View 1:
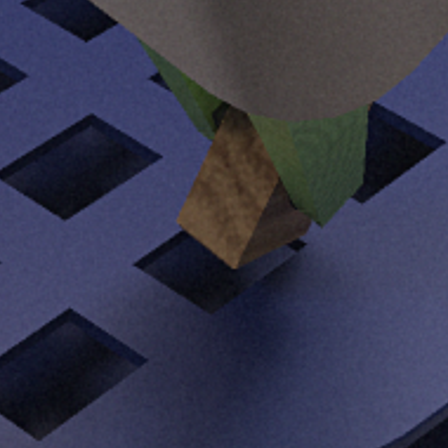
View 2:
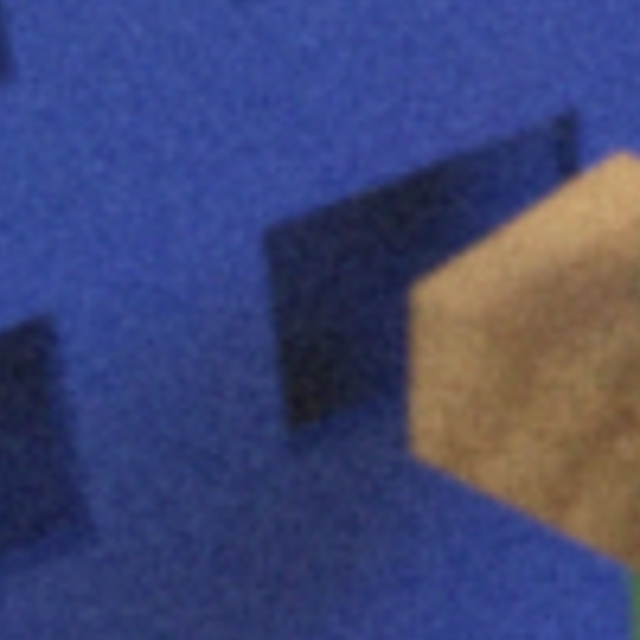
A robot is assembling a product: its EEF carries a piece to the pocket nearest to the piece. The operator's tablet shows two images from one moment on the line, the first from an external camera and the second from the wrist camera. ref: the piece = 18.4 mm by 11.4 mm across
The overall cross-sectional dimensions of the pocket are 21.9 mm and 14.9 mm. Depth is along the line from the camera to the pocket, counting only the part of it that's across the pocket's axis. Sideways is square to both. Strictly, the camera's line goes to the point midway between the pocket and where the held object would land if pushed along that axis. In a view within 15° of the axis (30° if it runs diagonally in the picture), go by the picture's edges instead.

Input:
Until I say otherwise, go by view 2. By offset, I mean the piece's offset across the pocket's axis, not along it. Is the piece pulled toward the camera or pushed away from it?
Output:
pushed
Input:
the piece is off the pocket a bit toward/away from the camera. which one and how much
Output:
away, 3 mm
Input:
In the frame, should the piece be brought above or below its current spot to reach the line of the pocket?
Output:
Below
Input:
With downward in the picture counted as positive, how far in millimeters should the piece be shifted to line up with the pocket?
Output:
+1 mm
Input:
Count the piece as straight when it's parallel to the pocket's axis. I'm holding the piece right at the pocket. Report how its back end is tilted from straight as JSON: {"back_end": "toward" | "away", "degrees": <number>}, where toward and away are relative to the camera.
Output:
{"back_end": "away", "degrees": 17}
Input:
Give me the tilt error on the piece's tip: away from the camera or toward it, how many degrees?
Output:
Toward the camera, 17°
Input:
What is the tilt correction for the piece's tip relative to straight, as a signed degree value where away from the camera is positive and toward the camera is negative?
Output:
+17°
